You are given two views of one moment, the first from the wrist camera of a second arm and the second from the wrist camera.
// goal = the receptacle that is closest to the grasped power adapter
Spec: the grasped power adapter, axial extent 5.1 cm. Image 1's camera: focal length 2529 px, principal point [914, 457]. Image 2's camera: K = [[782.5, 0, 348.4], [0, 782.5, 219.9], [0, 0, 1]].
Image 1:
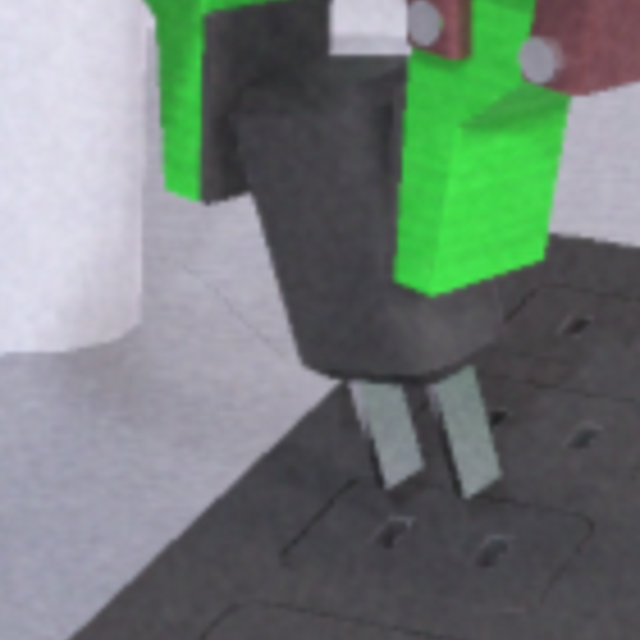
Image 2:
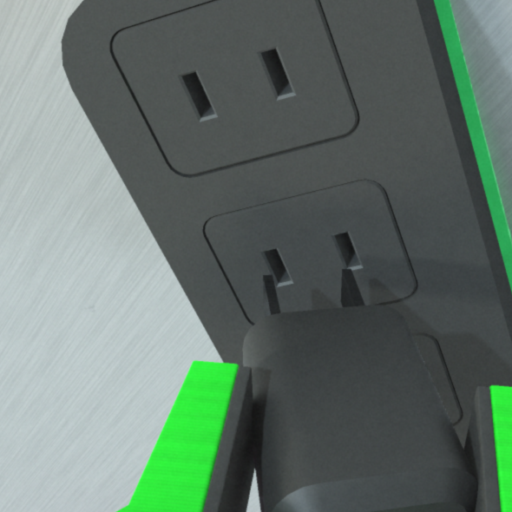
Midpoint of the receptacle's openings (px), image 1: [440, 541]
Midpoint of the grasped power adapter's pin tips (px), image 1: [440, 484]
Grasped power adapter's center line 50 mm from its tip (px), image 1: [330, 78]
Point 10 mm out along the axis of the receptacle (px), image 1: [441, 466]
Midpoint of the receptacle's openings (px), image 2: [311, 259]
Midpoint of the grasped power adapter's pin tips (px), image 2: [306, 287]
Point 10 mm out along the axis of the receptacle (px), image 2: [305, 297]
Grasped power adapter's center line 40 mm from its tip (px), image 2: [359, 473]
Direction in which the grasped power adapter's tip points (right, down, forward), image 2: [-0.20, -0.48, 0.86]
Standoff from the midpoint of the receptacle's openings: 7.7 mm
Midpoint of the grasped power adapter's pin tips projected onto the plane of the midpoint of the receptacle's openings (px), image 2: [311, 258]
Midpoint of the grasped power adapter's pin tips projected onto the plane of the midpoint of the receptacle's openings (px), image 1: [439, 541]
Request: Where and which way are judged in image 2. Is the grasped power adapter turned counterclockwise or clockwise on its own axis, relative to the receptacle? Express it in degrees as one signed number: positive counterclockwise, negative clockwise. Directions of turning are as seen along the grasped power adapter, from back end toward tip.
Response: -21
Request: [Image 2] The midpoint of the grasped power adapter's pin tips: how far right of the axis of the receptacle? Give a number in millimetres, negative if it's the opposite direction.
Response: -0.1
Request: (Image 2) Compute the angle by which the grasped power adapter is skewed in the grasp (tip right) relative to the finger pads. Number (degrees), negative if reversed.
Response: -15
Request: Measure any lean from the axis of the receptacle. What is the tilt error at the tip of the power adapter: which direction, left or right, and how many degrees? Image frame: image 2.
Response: Left, 14°
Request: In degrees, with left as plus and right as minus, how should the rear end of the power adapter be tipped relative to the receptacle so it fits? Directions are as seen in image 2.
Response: +14°
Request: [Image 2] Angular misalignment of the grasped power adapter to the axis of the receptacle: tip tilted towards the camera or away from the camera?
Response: Away
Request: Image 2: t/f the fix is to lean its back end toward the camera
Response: false
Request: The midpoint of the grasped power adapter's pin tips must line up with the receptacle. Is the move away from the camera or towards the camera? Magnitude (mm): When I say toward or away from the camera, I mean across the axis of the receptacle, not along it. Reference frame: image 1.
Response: Away, 0.2 mm
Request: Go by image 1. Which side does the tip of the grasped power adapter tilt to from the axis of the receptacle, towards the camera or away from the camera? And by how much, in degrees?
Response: Towards, 6 deg
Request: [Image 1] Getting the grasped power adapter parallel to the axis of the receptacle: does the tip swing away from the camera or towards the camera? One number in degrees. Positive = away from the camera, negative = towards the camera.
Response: 6
